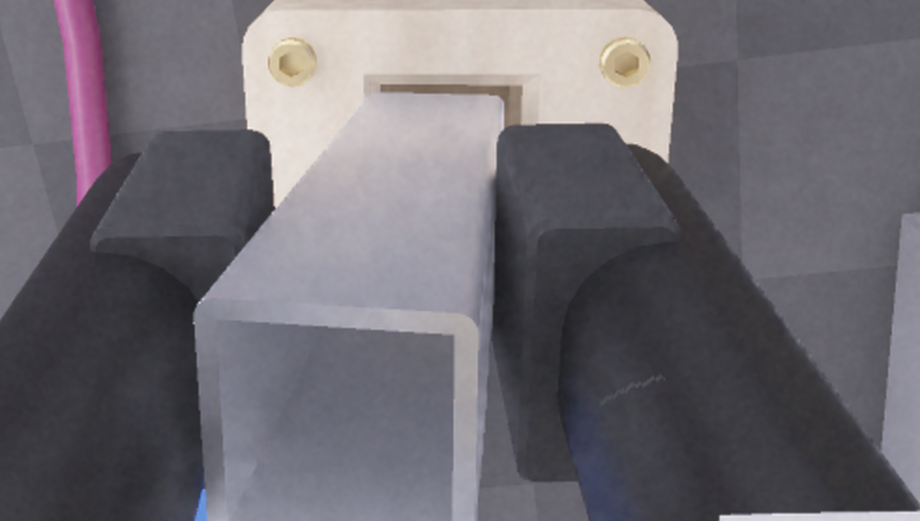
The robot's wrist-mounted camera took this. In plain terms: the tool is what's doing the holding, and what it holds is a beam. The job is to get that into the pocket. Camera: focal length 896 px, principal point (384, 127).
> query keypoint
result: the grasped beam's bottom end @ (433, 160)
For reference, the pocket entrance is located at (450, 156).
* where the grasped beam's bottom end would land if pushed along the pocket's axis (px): (433, 156)
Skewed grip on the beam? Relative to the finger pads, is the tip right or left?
right
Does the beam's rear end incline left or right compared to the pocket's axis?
left
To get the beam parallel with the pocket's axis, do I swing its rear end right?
yes
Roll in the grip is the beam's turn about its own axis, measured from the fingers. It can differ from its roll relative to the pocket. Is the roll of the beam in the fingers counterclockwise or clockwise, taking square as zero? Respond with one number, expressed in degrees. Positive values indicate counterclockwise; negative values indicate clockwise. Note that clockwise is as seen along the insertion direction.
-0.6
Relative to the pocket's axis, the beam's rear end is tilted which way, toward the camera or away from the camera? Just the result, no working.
toward
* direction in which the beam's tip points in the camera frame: [0.15, -0.24, 0.96]
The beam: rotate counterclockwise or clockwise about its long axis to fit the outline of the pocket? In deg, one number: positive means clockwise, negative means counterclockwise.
0.0
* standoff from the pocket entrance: 1 mm
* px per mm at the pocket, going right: 9.1
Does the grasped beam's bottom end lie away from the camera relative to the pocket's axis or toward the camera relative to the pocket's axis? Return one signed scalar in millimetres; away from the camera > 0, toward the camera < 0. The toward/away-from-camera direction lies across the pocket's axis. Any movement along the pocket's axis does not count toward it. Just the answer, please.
0
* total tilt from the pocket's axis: 6.8°
